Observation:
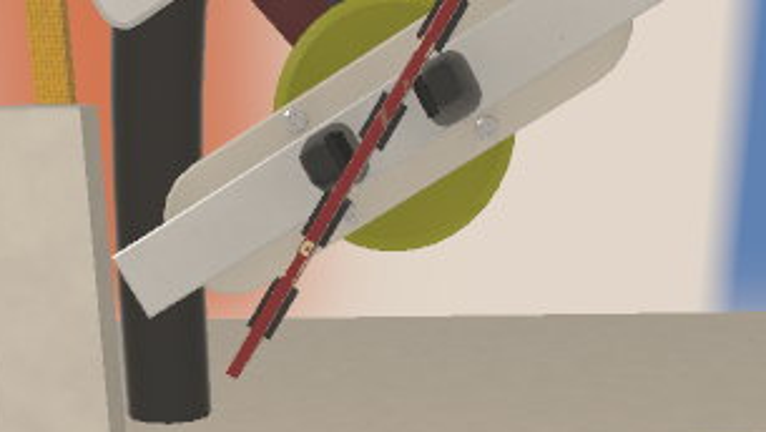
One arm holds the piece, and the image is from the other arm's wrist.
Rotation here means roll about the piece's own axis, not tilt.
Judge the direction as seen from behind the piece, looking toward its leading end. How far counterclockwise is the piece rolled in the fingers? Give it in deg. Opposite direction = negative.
-28
